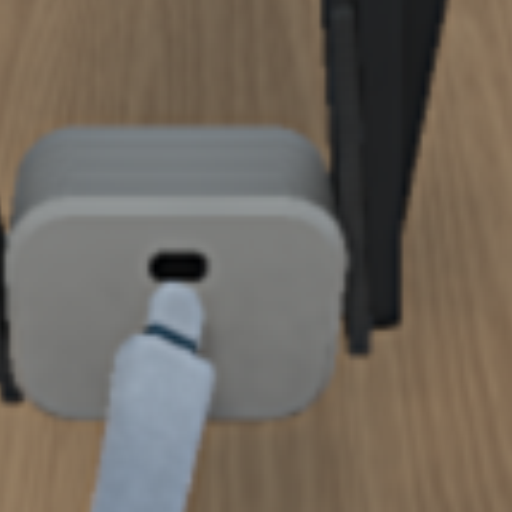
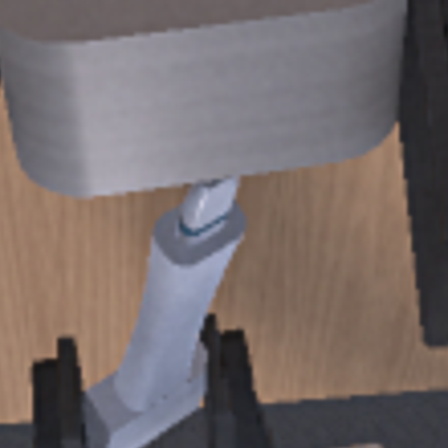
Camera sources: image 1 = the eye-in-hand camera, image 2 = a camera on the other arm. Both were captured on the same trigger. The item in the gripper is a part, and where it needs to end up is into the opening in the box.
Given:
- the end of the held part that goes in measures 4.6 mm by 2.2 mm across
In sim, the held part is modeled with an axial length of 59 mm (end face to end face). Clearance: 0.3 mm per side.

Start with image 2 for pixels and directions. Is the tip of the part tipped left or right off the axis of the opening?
right

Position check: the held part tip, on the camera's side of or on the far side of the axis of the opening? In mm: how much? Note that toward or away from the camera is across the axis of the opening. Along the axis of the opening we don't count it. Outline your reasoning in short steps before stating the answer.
Image 2: tip at (216, 176), opening at (212, 132)
Image 1: tip at (180, 291), opening at (178, 267)
Let g be the gap along the axis, d the offset away from image 2's camera, and s the offset to the right in image 2
s ≈ 0.1 mm
In image 2 it looks 3.4 mm out along the axis: 0.69 g - 0.73 d = 3.4
In image 1 it looks 1.9 mm out along the axis: 0.44 g + 0.9 d - 0.03 s = 1.9
Solving: g = 4.7 mm, d = -0.2 mm
Answer: 0.2 mm to the camera's side

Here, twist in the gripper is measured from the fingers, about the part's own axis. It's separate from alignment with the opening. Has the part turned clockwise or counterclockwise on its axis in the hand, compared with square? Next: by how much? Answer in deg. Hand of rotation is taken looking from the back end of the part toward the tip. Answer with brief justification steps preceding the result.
Across its tip, its midline runs from (211, 169) to (221, 183)
Square in the fingers, that would run from (215, 168) to (217, 184)
So it's rolled about 26° clockwise
Answer: 26° clockwise

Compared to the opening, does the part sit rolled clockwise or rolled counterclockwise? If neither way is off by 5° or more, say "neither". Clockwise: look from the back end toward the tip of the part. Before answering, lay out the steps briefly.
Across its tip, its midline runs from (211, 169) to (221, 183)
Matched to the opening, that would run from (215, 168) to (217, 184)
So it's rolled about 28° clockwise
Answer: clockwise

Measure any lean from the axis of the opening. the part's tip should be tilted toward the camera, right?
no

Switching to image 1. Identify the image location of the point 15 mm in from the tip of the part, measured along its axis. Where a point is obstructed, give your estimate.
(154, 424)

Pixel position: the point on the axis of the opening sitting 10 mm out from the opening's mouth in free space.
(181, 324)

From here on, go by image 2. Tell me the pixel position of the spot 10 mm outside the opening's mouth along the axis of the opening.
(217, 217)

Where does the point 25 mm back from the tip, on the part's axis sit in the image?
(175, 302)

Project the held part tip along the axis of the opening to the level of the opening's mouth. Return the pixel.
(214, 134)

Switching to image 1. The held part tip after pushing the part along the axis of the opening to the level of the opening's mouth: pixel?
(179, 264)

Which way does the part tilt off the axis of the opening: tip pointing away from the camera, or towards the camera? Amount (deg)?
14° towards
